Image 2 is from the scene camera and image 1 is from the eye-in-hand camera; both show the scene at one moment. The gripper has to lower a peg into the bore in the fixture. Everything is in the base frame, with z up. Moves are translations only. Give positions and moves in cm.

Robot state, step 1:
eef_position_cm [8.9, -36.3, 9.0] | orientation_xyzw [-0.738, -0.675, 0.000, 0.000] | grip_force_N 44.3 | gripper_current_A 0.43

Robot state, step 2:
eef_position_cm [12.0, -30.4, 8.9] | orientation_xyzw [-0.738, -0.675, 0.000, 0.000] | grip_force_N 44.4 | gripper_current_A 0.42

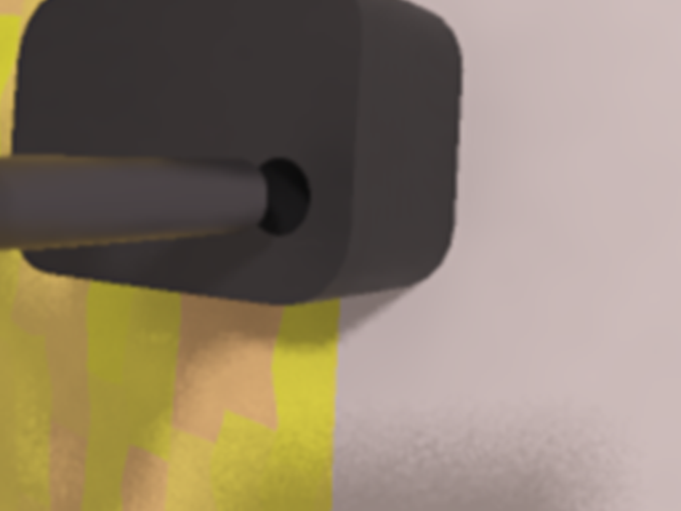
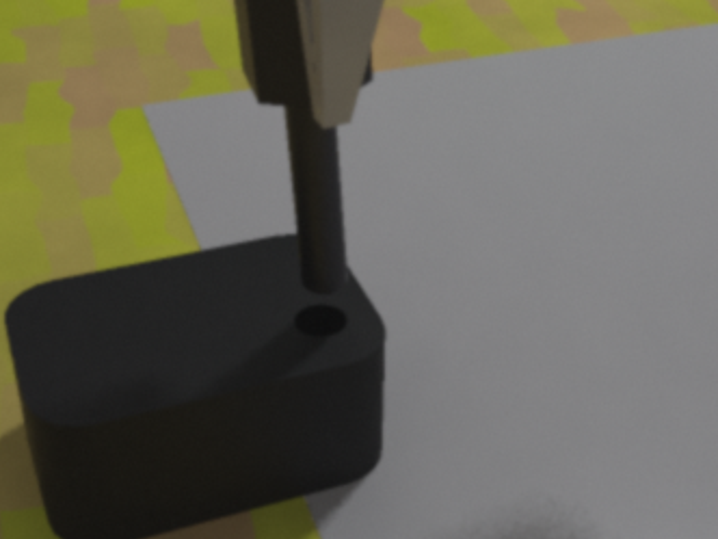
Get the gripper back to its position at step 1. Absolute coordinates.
[8.9, -36.3, 9.0]
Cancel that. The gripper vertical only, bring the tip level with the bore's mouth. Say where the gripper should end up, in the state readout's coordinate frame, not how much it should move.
[12.0, -30.4, 8.0]
